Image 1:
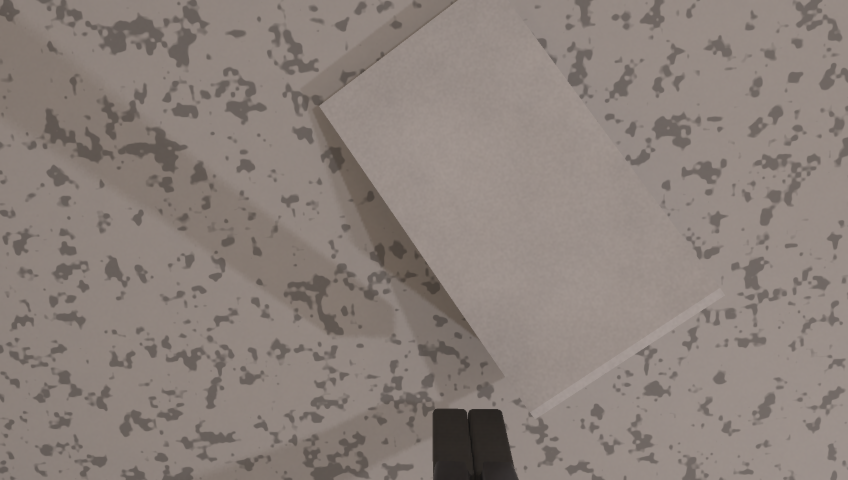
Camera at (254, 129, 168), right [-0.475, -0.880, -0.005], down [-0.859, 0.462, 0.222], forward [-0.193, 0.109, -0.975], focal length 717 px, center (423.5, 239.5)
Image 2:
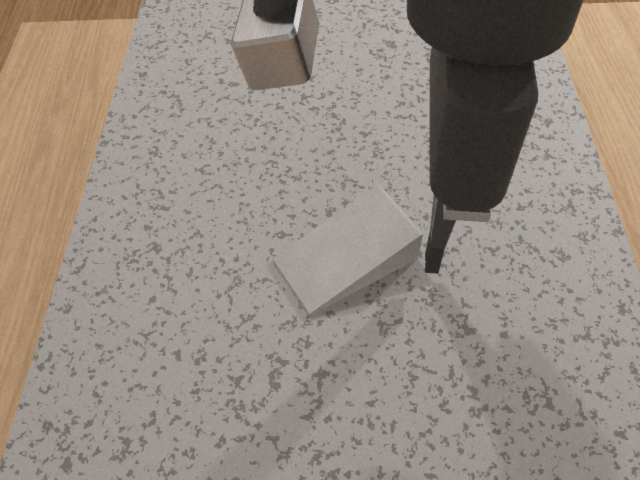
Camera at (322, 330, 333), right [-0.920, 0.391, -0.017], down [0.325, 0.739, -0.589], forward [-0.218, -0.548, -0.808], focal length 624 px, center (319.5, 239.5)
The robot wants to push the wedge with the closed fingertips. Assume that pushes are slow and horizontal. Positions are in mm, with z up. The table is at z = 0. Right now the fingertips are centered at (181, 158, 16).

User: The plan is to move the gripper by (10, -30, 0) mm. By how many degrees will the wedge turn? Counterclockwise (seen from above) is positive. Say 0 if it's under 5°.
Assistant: 21
